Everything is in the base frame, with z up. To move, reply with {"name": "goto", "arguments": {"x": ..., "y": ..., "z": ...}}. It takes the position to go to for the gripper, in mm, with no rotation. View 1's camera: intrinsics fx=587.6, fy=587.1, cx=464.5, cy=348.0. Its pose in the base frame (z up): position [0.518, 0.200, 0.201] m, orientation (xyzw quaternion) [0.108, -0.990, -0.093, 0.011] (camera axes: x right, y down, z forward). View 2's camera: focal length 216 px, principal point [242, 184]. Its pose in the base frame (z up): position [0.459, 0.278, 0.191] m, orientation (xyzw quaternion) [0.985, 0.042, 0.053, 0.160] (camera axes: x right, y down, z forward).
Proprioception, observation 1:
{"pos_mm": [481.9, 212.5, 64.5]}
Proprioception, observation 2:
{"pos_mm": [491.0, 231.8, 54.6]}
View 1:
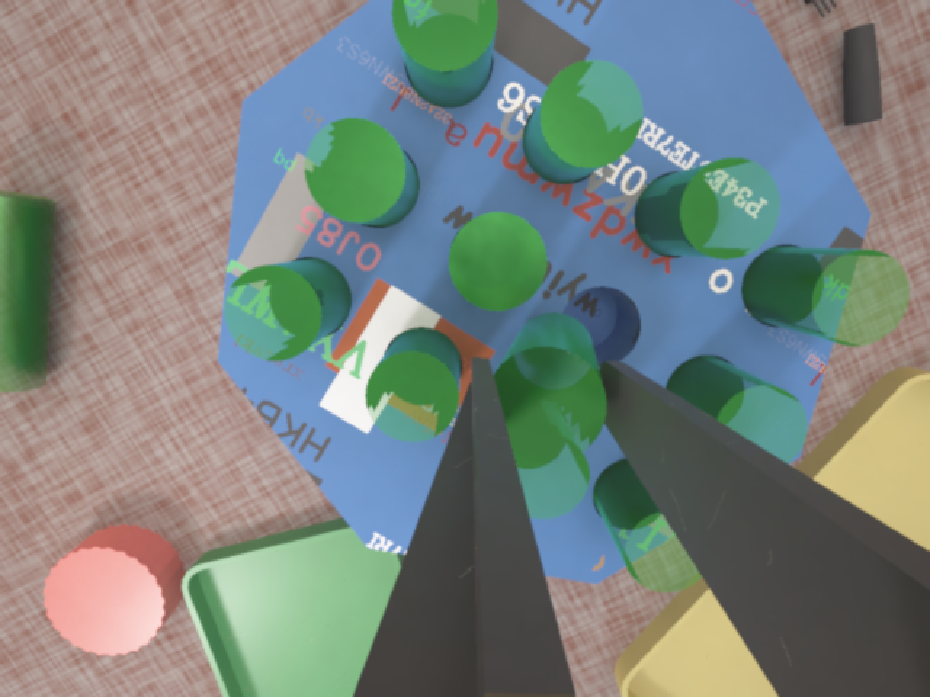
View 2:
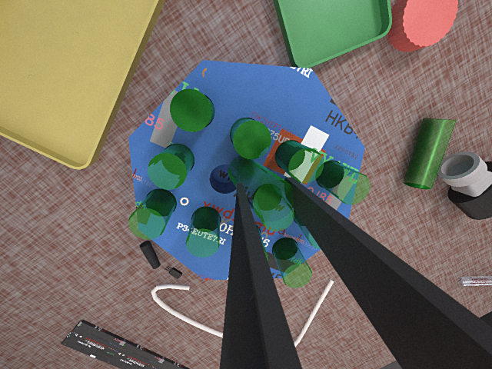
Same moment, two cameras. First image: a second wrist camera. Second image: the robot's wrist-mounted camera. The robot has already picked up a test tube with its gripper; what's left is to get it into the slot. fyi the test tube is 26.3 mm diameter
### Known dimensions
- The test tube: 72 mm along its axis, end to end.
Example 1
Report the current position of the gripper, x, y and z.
[491.0, 231.8, 54.6]
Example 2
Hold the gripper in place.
{"name": "goto", "arguments": {"x": 491.0, "y": 231.8, "z": 54.6}}
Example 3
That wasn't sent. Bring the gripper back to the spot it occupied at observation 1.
{"name": "goto", "arguments": {"x": 481.9, "y": 212.5, "z": 64.5}}
